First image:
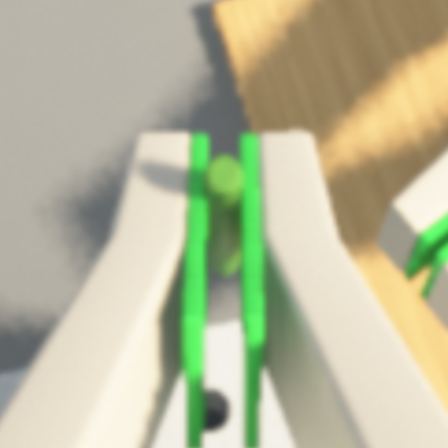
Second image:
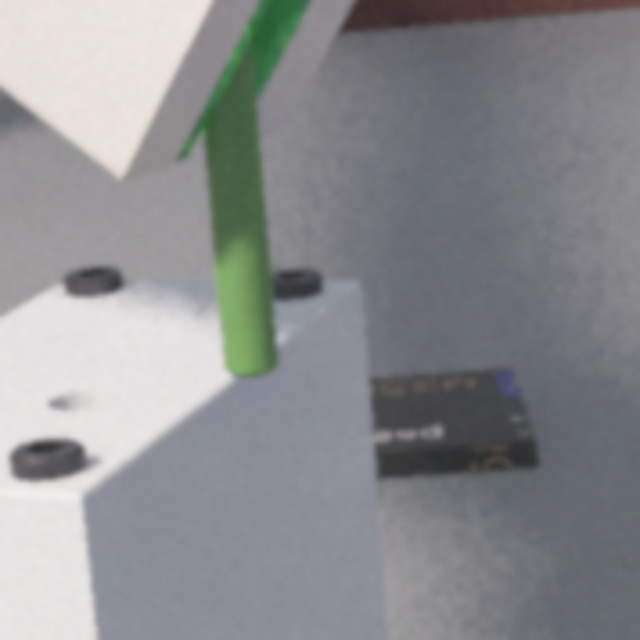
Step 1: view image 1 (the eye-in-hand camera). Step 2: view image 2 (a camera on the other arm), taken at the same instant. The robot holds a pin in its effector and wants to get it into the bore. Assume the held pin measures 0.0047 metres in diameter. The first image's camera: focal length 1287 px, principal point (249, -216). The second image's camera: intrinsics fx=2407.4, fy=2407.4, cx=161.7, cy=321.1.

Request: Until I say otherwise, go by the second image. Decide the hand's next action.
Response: Shift the pin 15.0 mm left and 13.8 mm to the far side. Then push it straight in.
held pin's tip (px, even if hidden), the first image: (224, 260)
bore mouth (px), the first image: (211, 410)
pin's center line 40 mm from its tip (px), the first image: (223, 190)
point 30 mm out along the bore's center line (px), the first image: (213, 377)
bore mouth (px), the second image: (80, 400)
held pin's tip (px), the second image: (251, 372)
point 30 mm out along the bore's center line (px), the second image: (45, 69)
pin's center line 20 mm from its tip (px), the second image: (231, 135)
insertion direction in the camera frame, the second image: [0.09, 0.96, 0.25]
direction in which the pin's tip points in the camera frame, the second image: [0.09, 0.97, 0.22]
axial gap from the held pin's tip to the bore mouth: 5.0 mm
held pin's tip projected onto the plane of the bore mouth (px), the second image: (256, 429)
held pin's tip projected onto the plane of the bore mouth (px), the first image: (223, 268)
